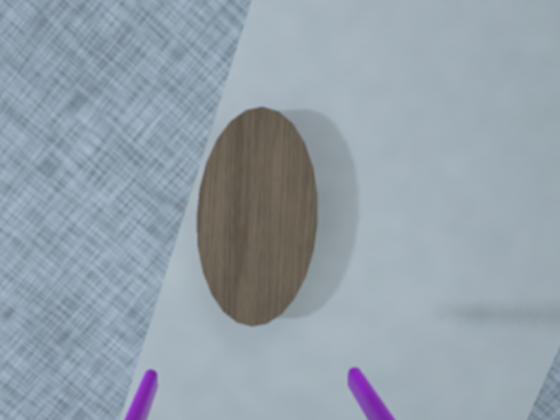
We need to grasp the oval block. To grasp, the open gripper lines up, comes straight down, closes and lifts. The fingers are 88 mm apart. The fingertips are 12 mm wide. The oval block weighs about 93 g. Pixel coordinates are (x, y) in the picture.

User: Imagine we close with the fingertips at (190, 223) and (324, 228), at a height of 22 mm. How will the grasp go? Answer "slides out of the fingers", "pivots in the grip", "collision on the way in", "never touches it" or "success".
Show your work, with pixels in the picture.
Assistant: Way in: clear.
Between the pads: nothing. They close 6 mm short of it.
Answer: never touches it
